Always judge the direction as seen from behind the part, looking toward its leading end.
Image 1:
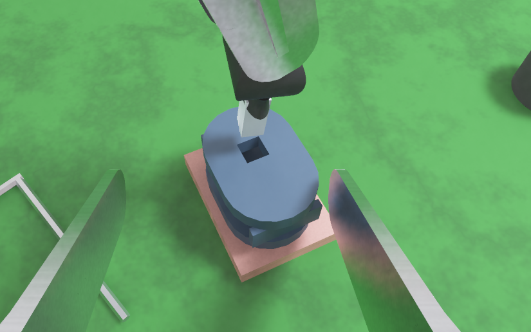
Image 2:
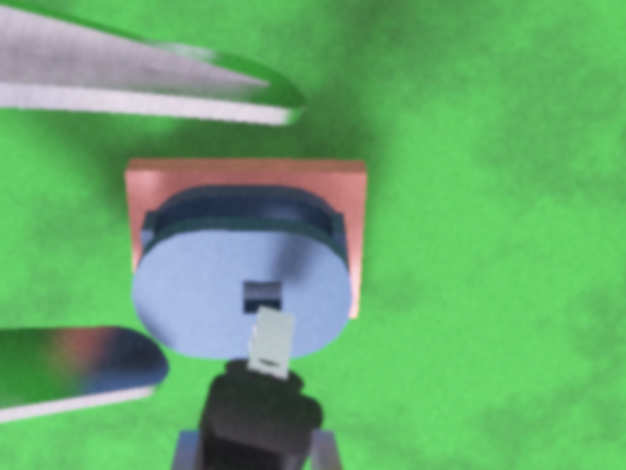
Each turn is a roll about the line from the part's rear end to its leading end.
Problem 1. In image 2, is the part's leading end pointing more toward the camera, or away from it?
Away

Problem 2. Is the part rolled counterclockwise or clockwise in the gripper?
Clockwise
